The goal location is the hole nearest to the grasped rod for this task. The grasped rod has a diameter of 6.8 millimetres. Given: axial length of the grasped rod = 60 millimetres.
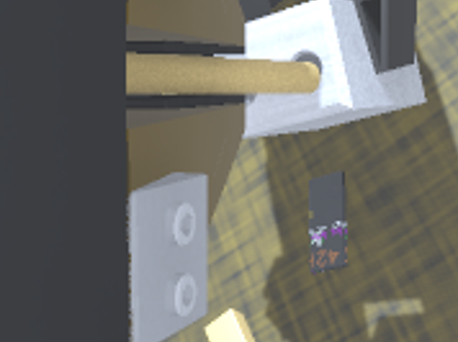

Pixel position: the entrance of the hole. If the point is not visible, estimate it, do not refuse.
(305, 69)
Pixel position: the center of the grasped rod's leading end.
(306, 77)
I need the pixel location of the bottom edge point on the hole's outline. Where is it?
(305, 86)
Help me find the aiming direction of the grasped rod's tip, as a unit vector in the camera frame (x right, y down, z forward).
[0.63, 0.02, 0.77]
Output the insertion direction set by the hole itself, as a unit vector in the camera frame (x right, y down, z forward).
[0.58, 0.00, 0.82]
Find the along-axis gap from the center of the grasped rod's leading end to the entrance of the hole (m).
0.000 m
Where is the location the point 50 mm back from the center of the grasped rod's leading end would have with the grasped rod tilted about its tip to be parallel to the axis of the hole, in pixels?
(149, 79)
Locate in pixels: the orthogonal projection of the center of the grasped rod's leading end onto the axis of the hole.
(304, 69)
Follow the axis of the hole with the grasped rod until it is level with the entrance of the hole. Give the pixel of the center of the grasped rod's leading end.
(307, 77)
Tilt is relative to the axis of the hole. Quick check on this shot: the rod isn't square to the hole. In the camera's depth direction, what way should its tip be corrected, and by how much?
Away from the camera, 4.0°
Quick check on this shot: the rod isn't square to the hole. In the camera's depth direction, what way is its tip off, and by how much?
Toward the camera, 4.0°
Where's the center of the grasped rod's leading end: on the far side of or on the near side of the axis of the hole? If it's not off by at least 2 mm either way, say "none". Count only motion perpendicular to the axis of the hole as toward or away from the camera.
none
